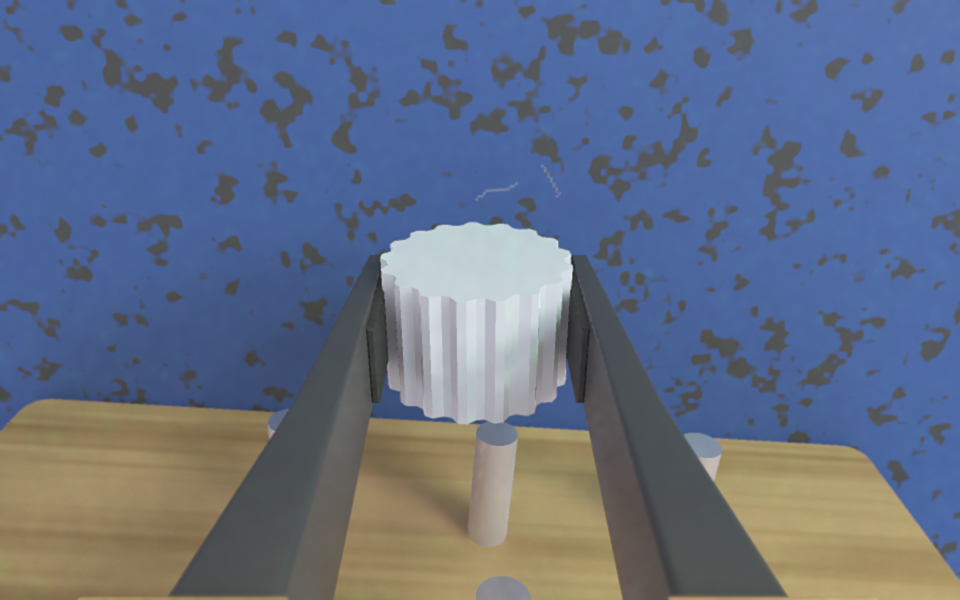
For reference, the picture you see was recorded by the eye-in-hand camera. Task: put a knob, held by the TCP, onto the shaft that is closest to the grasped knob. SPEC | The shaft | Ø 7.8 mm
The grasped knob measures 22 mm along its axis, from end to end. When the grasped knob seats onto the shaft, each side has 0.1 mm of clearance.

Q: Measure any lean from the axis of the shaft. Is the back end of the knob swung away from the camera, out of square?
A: No

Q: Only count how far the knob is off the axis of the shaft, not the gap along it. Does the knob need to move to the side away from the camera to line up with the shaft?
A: Yes

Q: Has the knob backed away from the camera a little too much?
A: No

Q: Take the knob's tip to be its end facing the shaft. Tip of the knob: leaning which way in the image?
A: Right

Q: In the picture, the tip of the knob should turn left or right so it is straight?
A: left

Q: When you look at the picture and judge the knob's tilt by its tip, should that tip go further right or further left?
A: The tip should go further left.

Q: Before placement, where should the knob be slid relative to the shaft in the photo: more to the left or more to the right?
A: It should be slid more to the right.

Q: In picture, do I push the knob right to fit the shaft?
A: Yes
